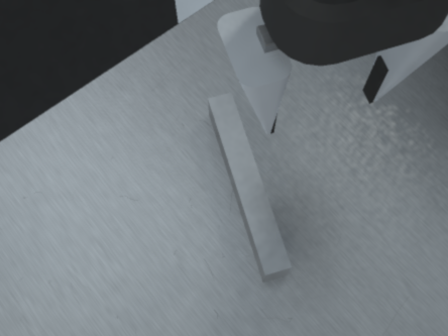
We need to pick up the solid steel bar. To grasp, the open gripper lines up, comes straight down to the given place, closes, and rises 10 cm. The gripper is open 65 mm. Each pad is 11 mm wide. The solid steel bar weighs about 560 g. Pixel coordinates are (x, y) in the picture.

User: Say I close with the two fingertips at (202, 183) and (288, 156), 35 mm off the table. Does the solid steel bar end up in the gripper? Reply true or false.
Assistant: false
